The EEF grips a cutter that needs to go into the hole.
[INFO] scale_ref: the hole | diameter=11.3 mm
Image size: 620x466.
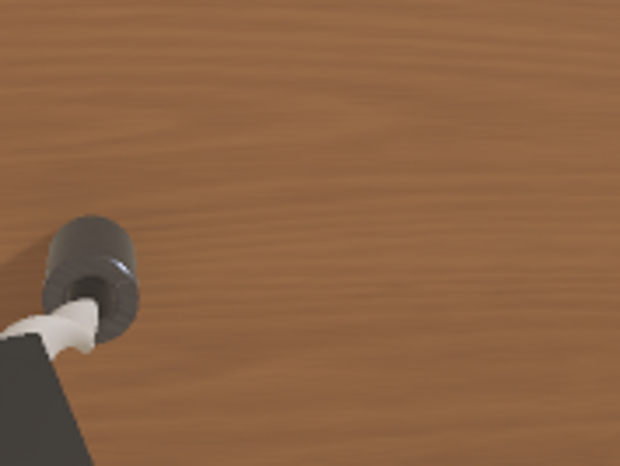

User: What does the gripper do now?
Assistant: Swing the cutter's back end 15.5° right and 14.9° farther from the camera, pivoting on its leading end. Shift the cutter 0.9 mm right and 3.9 mm farther from the camera. Then push it straight in.

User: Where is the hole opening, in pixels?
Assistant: [90, 300]

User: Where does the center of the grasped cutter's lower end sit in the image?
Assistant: [85, 324]

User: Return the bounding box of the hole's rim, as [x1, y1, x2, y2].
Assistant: [66, 278, 114, 323]

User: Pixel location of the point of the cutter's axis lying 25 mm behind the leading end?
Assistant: [48, 341]

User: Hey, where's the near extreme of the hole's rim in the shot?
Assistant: [91, 278]

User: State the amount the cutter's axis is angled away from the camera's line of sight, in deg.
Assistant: 17.7°

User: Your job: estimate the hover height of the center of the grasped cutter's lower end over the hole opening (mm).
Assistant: 23.2 mm

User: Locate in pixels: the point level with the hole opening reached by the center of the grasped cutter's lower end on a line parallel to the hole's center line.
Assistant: [87, 285]

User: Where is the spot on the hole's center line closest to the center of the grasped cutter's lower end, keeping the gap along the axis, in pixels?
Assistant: [89, 341]
